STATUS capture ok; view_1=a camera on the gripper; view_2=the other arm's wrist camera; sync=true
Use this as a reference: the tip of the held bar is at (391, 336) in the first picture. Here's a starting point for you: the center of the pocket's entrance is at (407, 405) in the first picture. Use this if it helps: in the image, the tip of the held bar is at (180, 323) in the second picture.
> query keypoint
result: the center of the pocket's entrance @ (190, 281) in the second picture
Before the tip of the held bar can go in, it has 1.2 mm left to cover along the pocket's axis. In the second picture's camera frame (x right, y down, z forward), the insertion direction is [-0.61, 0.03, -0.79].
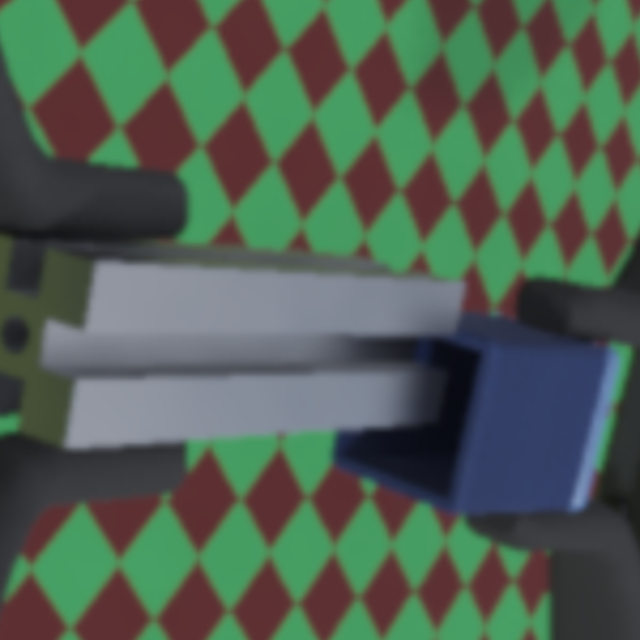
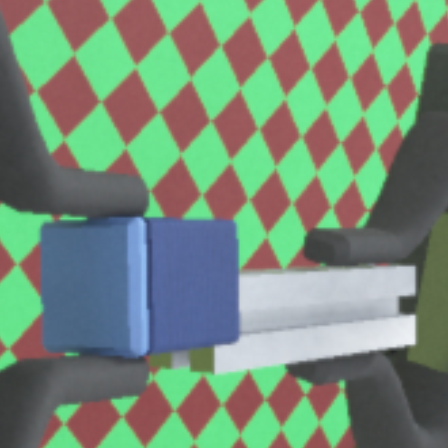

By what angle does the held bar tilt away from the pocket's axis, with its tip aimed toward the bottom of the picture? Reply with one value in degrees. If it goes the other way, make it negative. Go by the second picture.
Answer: 0
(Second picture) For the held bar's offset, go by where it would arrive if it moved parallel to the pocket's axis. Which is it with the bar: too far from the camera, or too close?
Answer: Too far from the camera, 3.7 mm.
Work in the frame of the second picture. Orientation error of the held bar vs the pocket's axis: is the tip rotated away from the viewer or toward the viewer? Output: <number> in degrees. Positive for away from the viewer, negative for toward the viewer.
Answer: 7
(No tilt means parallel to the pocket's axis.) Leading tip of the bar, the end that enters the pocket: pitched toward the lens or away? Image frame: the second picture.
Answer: Away
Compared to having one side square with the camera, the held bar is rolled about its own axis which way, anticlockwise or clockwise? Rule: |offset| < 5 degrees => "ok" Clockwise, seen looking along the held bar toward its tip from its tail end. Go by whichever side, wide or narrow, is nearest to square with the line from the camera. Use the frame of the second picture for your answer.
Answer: Anticlockwise
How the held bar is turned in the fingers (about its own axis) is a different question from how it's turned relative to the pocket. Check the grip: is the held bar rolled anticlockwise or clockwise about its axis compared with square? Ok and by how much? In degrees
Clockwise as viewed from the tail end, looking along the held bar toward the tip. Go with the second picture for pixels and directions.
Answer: Clockwise, 13 degrees
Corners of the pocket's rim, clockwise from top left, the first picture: (369, 315), (483, 351), (448, 500), (337, 455)
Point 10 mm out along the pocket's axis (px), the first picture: (345, 403)
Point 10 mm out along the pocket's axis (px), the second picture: (227, 280)
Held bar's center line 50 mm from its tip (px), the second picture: (364, 305)
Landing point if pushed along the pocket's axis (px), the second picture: (175, 324)
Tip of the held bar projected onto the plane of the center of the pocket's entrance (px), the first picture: (398, 337)
